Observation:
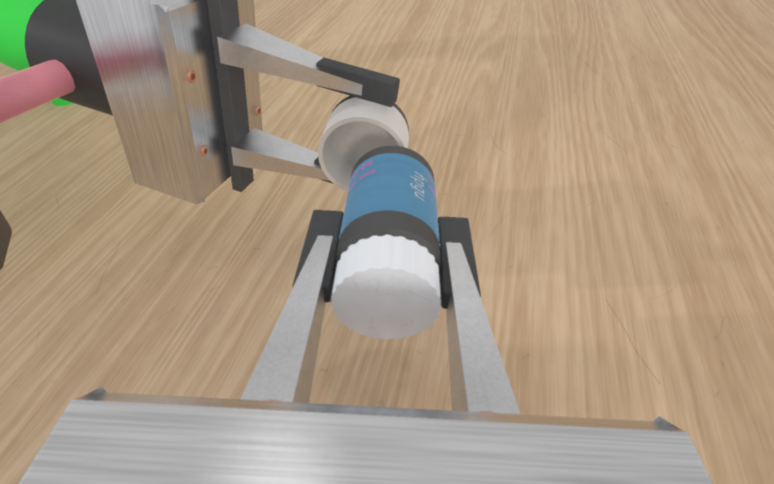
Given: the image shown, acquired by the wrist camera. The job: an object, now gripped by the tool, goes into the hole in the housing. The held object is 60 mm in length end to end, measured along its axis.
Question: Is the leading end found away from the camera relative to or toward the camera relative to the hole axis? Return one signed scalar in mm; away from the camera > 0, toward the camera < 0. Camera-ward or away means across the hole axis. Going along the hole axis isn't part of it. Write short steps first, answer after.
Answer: Leading end at (392, 179), hole at (362, 158)
Gap along the axis ≈ 17.2 mm
Pushed straight in, it lands at (395, 155)
Its miss has a component of 9.1 px toward the camera
Scale that way ≈ 2.18 px/mm
Offset = 9.1 / 2.18 = 4.2 mm
=> -4.2
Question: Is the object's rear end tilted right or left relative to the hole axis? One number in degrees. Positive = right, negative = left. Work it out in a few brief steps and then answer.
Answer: Leading end at (392, 179)
50 mm back along its center line: (387, 278)
If it were straight, that would be at (380, 278)
The difference has a component of 6.7 px right
At about 3.56 px/mm, that's 6.7 / 3.56 = 1.9 mm
Its rear end leans asin(1.9 / 50) = 2° that way, so its leading end points left
=> 2
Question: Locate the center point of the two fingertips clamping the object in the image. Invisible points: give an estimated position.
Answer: (390, 221)
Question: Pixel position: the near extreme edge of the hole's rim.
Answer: (367, 122)
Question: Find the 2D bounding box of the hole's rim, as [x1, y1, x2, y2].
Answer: [322, 121, 402, 191]
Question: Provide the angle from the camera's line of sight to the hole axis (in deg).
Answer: 32°
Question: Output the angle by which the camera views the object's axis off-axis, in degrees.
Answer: 33°
